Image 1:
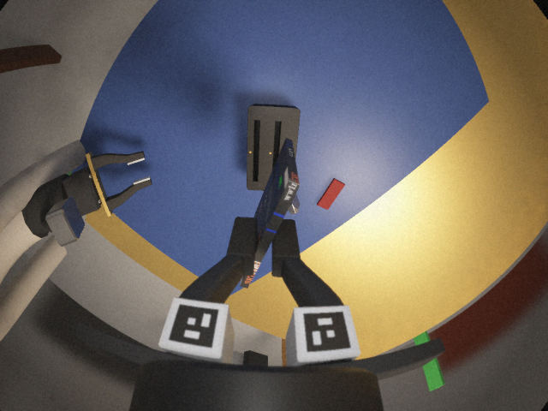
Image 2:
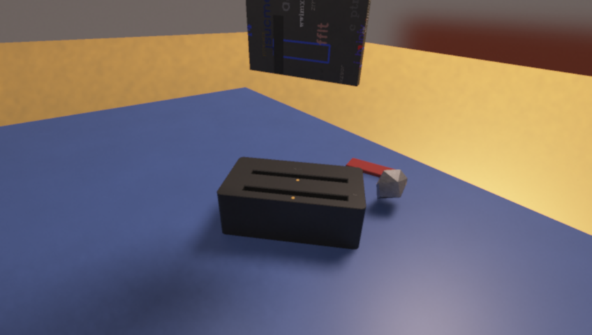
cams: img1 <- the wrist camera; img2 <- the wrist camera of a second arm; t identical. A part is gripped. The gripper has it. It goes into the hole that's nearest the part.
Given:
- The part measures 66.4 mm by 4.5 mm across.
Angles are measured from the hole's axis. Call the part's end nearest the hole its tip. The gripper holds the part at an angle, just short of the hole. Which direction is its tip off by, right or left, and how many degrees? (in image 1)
Right, 2 degrees
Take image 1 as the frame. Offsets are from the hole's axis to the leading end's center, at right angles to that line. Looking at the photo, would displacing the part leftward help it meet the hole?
No
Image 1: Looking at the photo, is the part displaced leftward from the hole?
Yes
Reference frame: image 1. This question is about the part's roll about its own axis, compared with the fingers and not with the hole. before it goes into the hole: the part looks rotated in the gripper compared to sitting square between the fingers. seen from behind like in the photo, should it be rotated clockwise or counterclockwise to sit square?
counterclockwise
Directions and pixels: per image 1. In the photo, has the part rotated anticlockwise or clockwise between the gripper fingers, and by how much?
It has rotated 17° clockwise between the fingers.
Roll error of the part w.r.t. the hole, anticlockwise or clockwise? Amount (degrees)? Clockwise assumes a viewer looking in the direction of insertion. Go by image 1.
clockwise, 17°
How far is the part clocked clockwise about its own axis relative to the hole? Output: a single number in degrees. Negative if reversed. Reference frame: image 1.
17
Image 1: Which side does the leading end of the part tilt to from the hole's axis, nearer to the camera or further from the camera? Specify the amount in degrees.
0°
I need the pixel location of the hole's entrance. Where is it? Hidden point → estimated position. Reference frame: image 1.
x=276, y=153
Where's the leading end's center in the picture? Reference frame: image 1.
x=271, y=179
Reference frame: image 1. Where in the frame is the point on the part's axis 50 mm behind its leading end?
x=267, y=218
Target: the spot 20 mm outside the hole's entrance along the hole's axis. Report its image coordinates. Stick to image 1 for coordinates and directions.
x=276, y=159
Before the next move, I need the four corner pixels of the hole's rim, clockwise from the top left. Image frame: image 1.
x=275, y=121, x=280, y=121, x=276, y=182, x=271, y=182
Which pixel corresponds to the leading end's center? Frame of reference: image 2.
x=301, y=76
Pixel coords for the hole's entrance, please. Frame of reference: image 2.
x=298, y=176
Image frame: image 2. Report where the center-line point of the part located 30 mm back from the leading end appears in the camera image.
x=303, y=17
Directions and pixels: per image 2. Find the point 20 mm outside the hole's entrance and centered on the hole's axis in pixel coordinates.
x=299, y=150
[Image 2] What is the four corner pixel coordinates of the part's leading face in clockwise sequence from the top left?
x=249, y=70, x=253, y=68, x=359, y=84, x=357, y=86
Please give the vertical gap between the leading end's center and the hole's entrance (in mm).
68.2 mm
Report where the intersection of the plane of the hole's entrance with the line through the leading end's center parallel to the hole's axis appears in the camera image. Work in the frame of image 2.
x=297, y=178
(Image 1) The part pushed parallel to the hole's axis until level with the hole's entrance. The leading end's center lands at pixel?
x=272, y=153
